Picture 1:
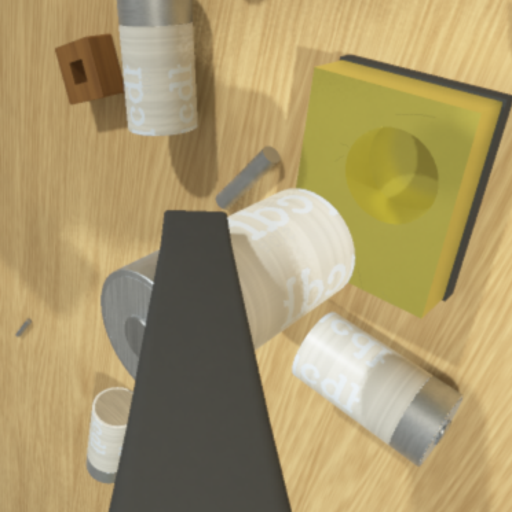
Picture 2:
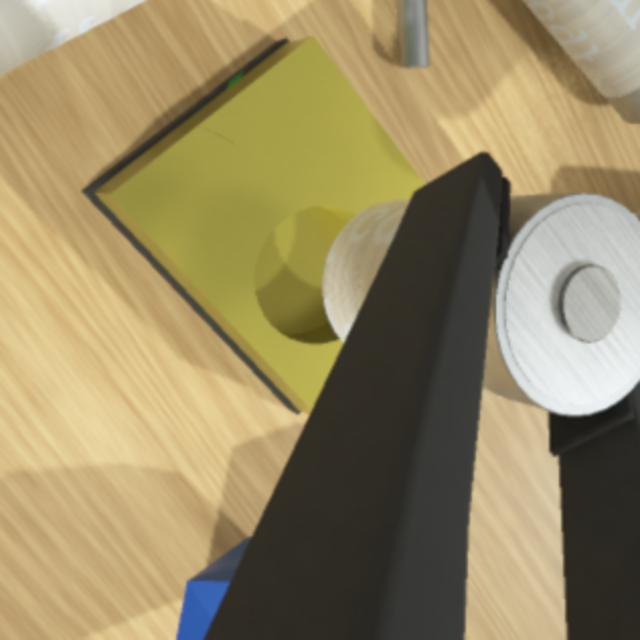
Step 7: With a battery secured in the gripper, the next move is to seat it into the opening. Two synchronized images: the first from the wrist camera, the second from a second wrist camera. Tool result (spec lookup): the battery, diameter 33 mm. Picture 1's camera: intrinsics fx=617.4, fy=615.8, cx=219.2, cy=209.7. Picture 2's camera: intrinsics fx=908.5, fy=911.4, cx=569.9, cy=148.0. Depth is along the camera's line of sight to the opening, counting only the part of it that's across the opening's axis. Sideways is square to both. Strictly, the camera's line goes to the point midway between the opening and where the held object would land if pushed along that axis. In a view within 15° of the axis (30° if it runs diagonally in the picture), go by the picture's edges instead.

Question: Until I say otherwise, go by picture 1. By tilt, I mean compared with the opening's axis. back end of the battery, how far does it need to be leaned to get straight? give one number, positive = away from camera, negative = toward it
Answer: -3°
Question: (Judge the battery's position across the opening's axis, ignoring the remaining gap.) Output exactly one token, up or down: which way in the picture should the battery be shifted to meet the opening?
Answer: up
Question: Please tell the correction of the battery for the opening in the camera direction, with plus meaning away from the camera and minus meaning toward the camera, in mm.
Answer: -3.8 mm
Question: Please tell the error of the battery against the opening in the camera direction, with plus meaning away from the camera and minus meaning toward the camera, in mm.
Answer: +3.8 mm
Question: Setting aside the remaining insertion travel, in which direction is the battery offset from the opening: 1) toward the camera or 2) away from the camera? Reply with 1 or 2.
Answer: 2
